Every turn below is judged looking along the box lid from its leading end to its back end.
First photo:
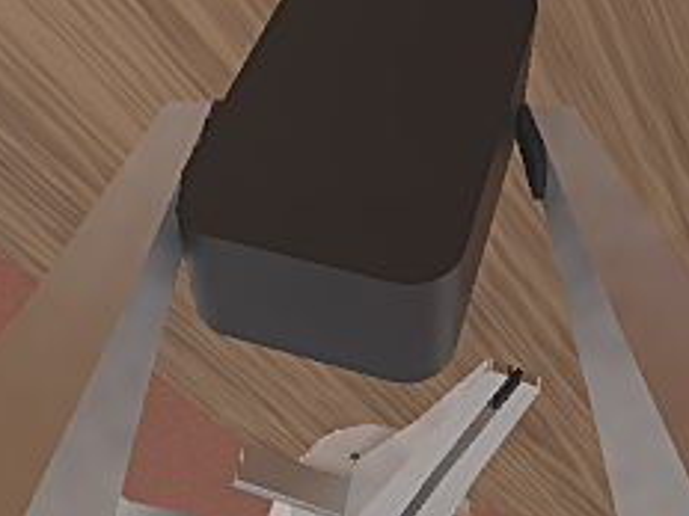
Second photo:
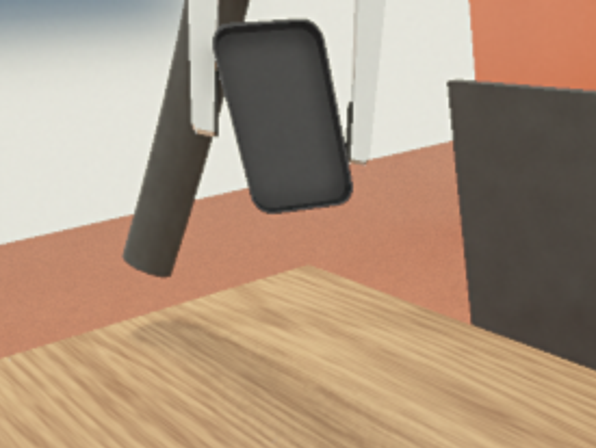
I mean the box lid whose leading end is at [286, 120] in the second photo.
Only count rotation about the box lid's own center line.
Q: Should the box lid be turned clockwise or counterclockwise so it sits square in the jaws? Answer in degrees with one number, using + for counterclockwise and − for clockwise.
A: -17
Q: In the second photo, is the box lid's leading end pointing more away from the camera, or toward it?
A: Toward
